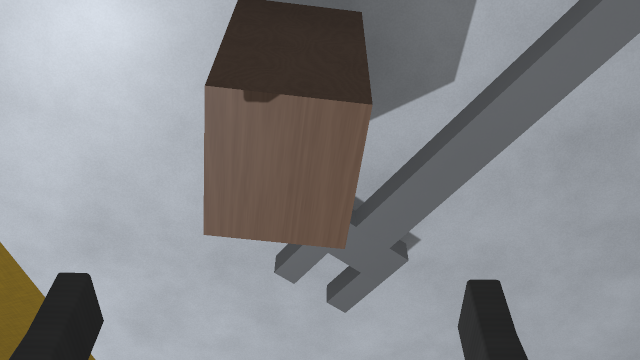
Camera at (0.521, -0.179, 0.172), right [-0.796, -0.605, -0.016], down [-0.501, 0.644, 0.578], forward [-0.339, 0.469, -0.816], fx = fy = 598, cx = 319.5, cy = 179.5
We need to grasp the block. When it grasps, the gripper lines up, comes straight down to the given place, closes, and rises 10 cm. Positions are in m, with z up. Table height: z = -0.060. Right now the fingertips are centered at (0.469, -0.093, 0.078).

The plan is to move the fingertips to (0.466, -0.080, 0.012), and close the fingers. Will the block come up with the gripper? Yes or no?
Yes

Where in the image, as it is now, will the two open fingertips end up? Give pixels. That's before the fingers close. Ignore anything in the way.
(154, 174) and (405, 178)

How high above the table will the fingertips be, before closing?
0.072 m
